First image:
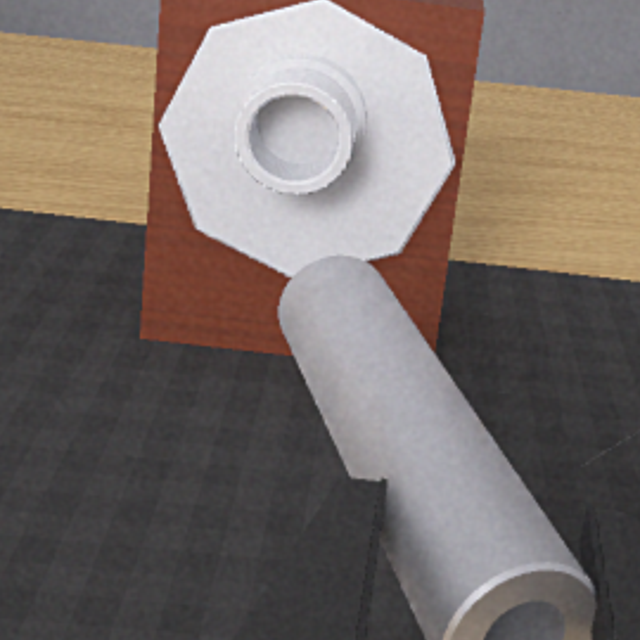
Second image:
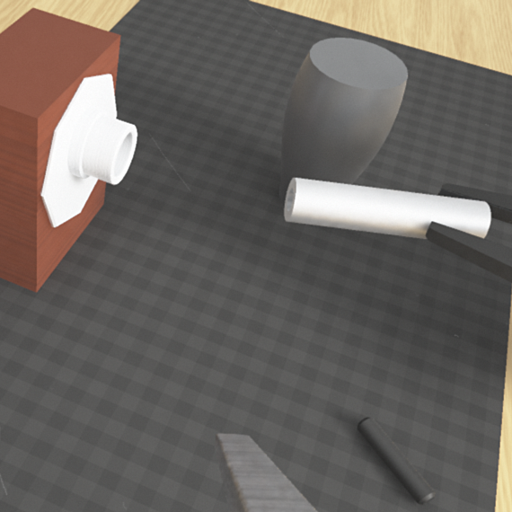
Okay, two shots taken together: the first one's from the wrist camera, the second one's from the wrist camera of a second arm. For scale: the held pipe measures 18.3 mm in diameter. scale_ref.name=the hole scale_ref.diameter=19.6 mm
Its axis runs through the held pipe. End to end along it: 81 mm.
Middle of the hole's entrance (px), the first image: (293, 140)
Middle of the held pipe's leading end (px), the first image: (333, 306)
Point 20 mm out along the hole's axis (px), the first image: (281, 169)
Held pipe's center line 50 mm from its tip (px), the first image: (431, 476)
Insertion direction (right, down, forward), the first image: [-0.03, -0.32, 0.95]
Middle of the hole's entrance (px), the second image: (124, 155)
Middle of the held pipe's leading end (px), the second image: (290, 199)
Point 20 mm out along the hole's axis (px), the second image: (168, 170)
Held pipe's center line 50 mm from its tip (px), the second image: (407, 214)
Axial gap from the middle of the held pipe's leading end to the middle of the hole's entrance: 70.5 mm
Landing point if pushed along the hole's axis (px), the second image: (137, 146)
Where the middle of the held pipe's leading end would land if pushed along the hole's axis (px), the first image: (361, 169)
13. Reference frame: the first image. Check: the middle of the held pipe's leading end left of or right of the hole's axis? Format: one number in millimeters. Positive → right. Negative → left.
16.0
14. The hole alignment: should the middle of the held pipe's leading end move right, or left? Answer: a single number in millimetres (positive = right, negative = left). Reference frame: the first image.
-16.0
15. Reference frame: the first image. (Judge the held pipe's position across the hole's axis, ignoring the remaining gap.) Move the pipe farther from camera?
No
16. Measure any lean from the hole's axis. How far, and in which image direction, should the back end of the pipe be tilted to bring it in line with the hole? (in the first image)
19° to the left
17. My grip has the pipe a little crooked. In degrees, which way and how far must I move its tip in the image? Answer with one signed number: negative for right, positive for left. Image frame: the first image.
-19°
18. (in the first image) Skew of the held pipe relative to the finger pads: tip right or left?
Left
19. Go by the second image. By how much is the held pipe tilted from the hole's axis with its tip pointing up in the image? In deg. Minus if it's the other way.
-12
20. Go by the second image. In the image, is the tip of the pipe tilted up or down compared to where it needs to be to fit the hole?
down
